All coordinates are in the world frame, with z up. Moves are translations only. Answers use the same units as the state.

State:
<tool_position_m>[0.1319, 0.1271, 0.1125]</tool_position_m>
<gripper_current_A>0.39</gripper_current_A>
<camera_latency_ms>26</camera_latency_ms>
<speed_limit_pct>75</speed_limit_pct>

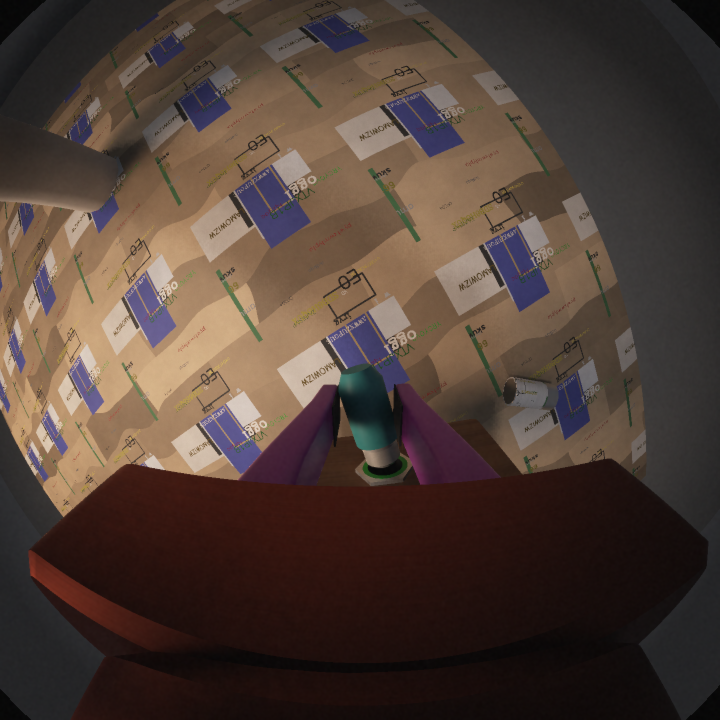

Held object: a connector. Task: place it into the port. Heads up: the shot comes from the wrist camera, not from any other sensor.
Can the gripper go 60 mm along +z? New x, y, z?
[0.1319, 0.1271, 0.1725]
